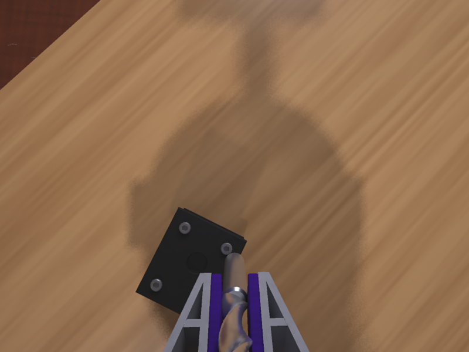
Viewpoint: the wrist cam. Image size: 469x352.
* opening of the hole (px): (196, 263)
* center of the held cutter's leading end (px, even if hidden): (234, 261)
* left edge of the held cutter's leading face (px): (226, 261)
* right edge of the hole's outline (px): (206, 263)
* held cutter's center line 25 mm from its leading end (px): (234, 289)
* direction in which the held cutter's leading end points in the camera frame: [0.00, -0.05, 1.00]
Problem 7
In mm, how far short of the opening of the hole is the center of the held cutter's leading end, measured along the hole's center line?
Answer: Can't tell exactly when looking along the axis: roughly 2 to 16 mm. A side view would help.
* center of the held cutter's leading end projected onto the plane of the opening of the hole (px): (233, 259)
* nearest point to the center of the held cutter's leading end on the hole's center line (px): (195, 265)
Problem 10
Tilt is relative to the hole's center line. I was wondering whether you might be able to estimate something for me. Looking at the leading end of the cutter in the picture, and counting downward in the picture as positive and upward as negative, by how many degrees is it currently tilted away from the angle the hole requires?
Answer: -8.9°
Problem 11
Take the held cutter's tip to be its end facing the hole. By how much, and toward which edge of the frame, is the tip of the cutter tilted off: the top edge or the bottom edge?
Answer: 8.9° toward the top edge
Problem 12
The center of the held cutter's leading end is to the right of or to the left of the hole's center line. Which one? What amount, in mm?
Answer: 13 mm right
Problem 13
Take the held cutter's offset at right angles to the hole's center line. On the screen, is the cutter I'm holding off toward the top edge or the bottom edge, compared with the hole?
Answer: top
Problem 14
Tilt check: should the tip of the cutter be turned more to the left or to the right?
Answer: left
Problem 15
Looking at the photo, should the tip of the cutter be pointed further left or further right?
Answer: It should be pointed further left.
